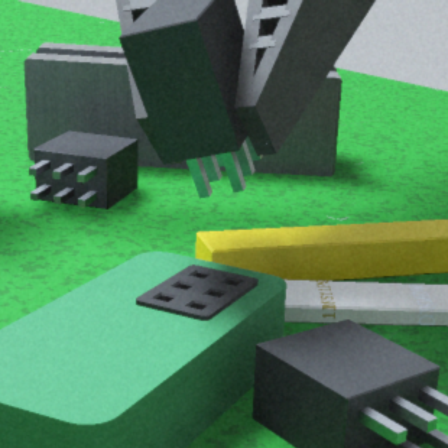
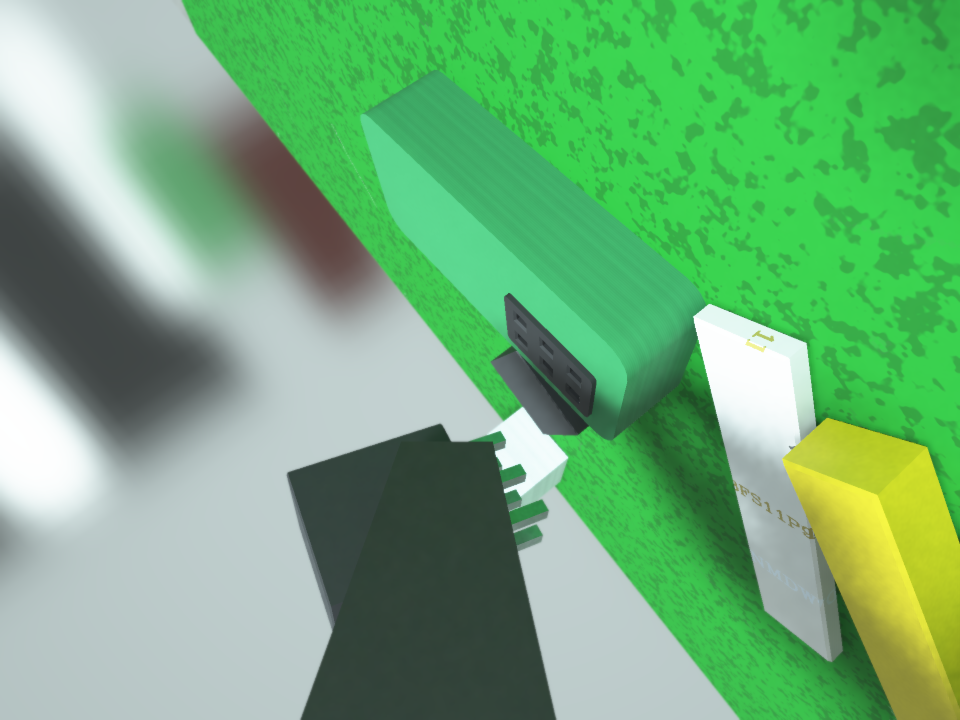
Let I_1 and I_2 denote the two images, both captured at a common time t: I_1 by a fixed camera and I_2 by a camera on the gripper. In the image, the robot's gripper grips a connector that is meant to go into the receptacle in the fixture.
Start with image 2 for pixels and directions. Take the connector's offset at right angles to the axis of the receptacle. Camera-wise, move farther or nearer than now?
Farther
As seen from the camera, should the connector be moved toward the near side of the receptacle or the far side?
far
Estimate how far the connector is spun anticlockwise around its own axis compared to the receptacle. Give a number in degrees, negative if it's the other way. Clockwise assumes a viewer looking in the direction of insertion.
10.6
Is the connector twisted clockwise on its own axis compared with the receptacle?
No
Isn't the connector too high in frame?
No
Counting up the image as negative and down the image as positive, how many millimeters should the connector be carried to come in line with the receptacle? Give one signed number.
-16 mm
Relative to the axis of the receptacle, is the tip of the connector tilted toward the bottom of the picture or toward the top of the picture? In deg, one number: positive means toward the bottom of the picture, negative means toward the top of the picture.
18.2
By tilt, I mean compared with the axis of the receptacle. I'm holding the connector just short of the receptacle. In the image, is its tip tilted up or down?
Down
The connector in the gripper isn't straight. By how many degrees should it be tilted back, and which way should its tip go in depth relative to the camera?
10.1°, tip toward the camera
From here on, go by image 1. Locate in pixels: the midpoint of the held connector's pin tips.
(232, 176)
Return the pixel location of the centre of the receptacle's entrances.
(199, 288)
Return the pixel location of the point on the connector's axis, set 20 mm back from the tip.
(203, 92)
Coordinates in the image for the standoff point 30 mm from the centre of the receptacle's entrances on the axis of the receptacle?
(202, 153)
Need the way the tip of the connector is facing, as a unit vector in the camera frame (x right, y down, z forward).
[0.26, 0.81, 0.52]
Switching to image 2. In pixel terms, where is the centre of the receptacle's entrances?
(546, 357)
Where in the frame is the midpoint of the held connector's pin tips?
(520, 485)
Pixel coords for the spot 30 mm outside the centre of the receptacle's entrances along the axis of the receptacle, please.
(426, 449)
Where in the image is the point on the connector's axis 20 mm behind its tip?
(417, 523)
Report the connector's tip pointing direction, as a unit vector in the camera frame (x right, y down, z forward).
[0.90, -0.26, 0.33]
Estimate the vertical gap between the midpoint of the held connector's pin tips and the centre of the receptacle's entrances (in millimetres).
21
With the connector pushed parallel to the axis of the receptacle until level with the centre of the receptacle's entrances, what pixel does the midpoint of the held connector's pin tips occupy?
(606, 415)
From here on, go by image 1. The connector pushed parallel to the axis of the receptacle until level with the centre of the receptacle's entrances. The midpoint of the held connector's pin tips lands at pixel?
(228, 264)
